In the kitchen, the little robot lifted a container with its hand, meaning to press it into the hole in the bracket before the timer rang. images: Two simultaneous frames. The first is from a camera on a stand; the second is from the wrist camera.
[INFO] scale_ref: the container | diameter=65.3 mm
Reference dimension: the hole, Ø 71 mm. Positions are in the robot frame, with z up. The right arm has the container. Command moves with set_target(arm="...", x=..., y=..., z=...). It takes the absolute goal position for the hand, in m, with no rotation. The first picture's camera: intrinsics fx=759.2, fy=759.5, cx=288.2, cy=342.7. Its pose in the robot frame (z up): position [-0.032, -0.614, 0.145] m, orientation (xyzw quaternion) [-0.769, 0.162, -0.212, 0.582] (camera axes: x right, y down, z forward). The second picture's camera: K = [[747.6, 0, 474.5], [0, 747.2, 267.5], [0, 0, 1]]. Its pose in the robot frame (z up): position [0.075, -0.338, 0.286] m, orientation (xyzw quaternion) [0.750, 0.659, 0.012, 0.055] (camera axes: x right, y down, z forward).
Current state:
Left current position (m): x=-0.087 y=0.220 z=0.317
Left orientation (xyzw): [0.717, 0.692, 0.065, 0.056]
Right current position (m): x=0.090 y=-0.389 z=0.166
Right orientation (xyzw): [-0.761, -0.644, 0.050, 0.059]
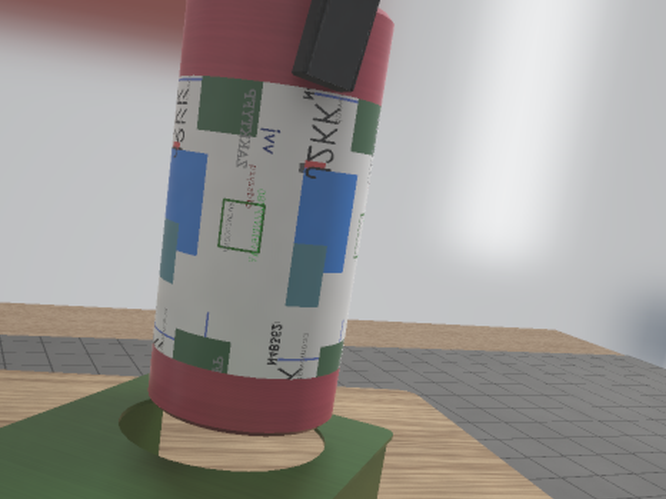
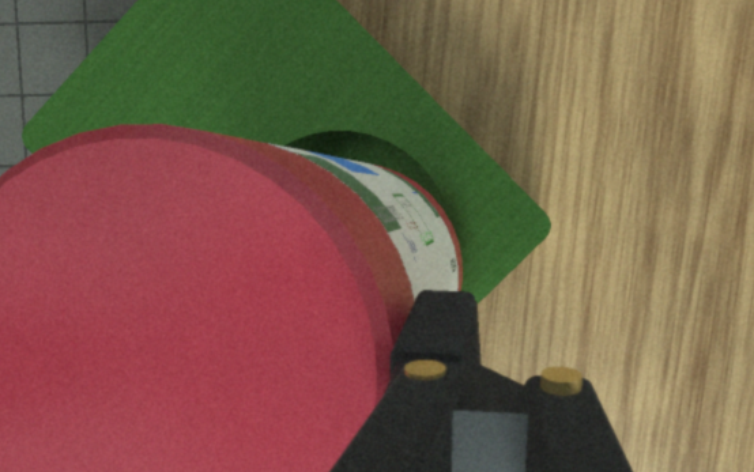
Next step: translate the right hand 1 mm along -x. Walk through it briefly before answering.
Now at x=0.090 y=-0.389 z=0.166
Move by x=-0.001 y=0.000 z=0.000
x: 0.090 - 0.001 = 0.089
y: -0.389 + 0.000 = -0.389
z: 0.166 + 0.000 = 0.166
Final answer: set_target(arm="right", x=0.089, y=-0.389, z=0.166)

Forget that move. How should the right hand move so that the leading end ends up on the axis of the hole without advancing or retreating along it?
set_target(arm="right", x=0.082, y=-0.394, z=0.166)
